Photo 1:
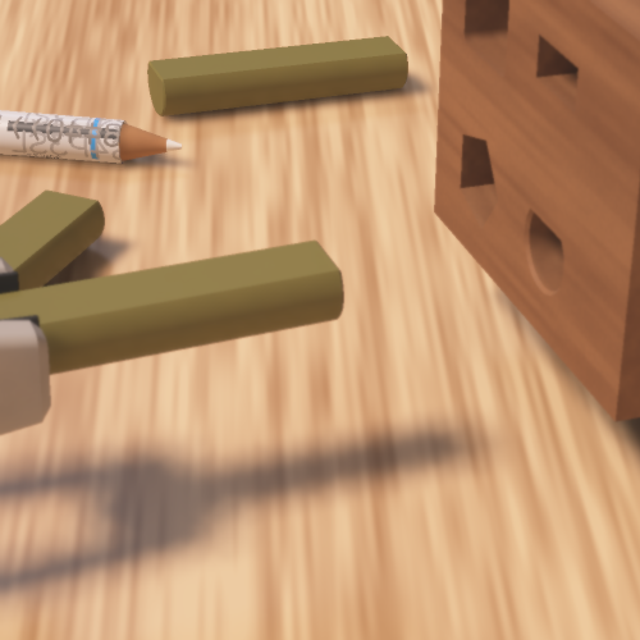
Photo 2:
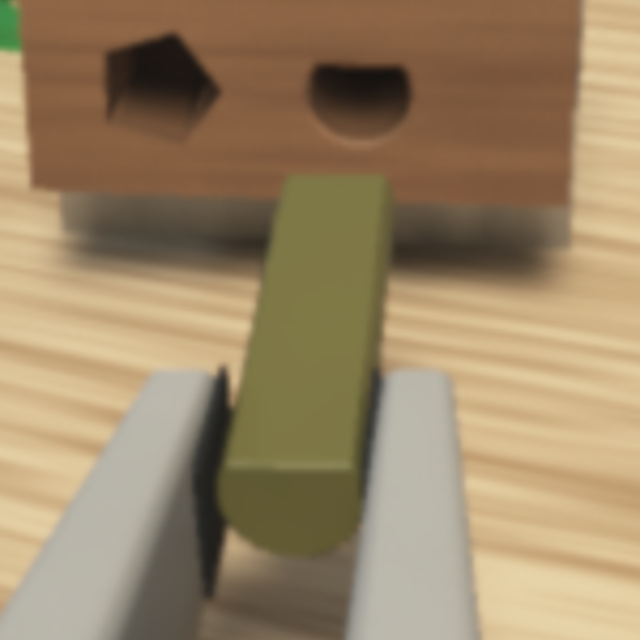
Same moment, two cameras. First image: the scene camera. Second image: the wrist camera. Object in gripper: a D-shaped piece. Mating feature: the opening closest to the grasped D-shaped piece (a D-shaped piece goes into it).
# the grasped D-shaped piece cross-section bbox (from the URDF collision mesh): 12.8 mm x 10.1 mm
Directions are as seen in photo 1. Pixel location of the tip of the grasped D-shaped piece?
(330, 276)
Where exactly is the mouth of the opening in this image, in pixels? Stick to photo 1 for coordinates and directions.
(543, 249)
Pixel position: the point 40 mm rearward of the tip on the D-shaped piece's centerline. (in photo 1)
(53, 327)
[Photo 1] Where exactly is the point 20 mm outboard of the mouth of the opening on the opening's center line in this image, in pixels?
(422, 268)
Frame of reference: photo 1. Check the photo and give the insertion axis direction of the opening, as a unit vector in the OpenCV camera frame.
[0.89, -0.16, 0.42]
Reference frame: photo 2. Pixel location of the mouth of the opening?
(359, 95)
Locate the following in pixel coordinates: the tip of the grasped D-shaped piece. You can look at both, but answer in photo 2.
(337, 203)
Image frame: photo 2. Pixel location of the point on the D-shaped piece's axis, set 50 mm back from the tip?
(296, 465)
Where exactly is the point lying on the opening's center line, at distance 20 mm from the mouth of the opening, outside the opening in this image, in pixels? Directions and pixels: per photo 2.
(348, 158)
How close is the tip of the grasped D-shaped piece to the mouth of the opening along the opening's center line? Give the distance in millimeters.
34.5 mm
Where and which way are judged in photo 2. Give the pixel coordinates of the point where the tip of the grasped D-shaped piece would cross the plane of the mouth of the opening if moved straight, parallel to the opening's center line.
(357, 89)
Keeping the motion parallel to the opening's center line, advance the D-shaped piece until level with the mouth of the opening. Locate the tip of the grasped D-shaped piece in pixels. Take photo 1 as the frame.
(543, 243)
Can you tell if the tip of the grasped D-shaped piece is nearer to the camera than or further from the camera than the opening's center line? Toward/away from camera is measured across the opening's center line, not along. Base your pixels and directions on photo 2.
nearer
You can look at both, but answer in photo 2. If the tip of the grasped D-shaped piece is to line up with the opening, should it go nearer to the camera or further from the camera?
further
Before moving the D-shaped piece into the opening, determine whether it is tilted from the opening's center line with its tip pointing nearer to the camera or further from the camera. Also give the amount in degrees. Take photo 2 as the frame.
nearer, 2 degrees
